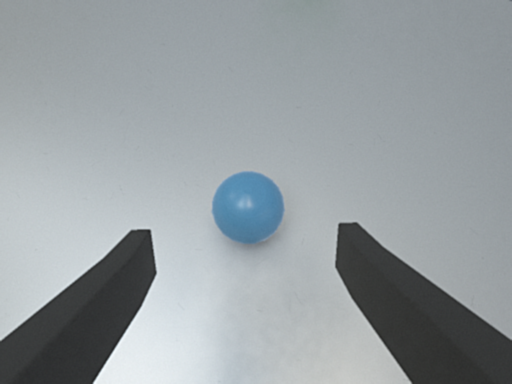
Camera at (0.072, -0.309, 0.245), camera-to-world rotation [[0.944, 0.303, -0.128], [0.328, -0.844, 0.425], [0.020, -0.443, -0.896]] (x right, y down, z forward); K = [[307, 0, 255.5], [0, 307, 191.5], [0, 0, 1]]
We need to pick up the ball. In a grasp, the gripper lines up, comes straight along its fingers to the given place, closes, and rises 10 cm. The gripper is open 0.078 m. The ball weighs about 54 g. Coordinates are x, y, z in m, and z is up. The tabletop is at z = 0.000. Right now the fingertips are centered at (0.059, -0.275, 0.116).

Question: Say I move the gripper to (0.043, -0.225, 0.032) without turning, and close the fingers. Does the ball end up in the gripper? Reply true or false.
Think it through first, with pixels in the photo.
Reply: Open fingertips: (197, 212) and (301, 209)
Their height above the table: 0.032 m
Way in: clear.
The fingers overlap it by 0.021 m from their tips.
Width at the pads: 0.053 m
Once gripped, the pads press on it about 15° from head-on.
Weight: about 54 g
Center of mass: (248, 207)
The pads can hold that.
Answer: true

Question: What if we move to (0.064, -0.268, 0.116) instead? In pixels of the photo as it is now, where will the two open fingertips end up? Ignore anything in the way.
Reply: (172, 240) and (350, 234)

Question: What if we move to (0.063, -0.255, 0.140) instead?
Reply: (171, 190) and (372, 184)

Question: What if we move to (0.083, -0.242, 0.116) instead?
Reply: (235, 202) and (401, 197)

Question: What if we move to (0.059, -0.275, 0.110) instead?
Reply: (158, 256) and (332, 250)

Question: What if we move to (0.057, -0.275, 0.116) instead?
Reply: (149, 250) and (331, 244)

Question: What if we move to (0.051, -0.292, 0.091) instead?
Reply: (137, 292) and (299, 286)

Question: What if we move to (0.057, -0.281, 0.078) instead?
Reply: (166, 280) and (312, 275)

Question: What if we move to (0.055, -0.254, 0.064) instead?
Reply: (188, 239) and (315, 235)
